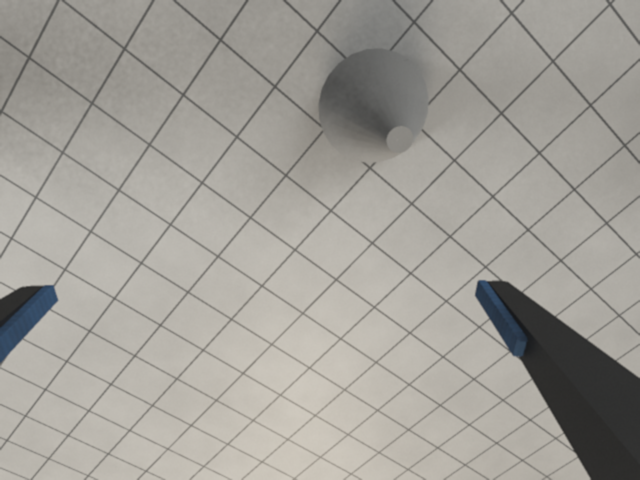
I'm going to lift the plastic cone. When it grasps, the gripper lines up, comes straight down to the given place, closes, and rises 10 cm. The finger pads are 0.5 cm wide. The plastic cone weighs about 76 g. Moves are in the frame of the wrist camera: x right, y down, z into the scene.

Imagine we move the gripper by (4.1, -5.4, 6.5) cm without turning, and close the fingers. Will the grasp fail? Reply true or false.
false
